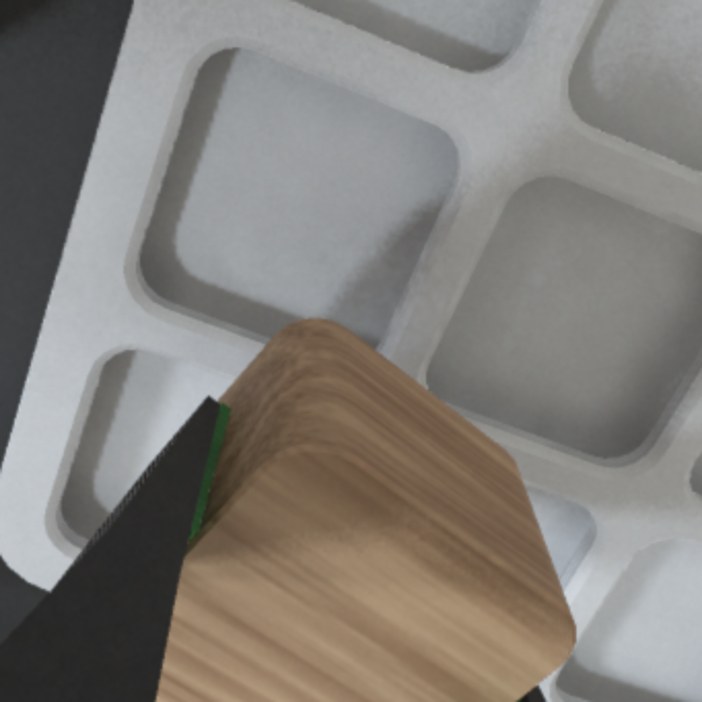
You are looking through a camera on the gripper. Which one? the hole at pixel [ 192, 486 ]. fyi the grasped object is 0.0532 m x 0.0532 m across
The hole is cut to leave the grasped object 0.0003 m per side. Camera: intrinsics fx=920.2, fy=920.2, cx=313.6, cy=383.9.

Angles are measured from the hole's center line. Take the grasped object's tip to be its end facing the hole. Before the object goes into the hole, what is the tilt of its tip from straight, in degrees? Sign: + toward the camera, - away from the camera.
+2°
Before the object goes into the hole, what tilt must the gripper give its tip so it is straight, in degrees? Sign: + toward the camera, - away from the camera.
-2°
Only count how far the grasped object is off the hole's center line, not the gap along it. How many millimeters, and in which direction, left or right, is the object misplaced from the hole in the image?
26.9 mm, right
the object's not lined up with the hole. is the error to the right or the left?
to the right
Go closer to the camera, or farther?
Farther.
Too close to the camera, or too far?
Too close.
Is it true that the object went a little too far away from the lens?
No
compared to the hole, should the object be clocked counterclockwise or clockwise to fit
counterclockwise
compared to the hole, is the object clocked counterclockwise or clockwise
clockwise
